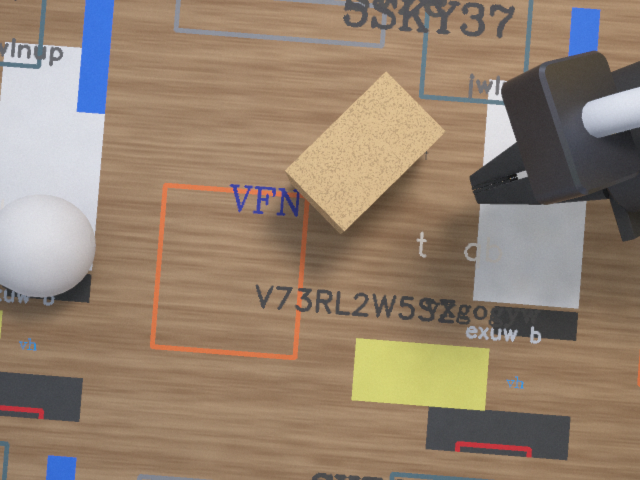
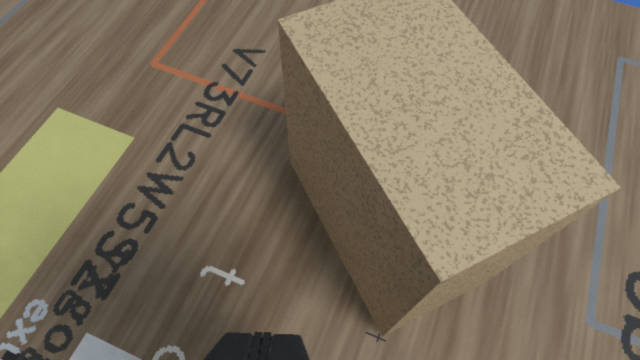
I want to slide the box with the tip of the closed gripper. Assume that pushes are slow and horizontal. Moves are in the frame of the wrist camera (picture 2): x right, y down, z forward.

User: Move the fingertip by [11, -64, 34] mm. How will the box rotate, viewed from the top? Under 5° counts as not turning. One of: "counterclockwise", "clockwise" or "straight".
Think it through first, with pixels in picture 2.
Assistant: The push goes from [263, 351] to [318, 76].
In picture 2, it goes mostly up.
The center of mass is at [401, 170]. Projected to the push's height, it's at [414, 139].
The push's line passes left of the center of mass.
Pushing up, left of the center of mass, turns it clockwise.
Answer: clockwise

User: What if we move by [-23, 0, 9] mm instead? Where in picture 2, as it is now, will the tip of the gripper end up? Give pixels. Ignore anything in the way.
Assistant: [165, 335]

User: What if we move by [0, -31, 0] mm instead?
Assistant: [263, 196]
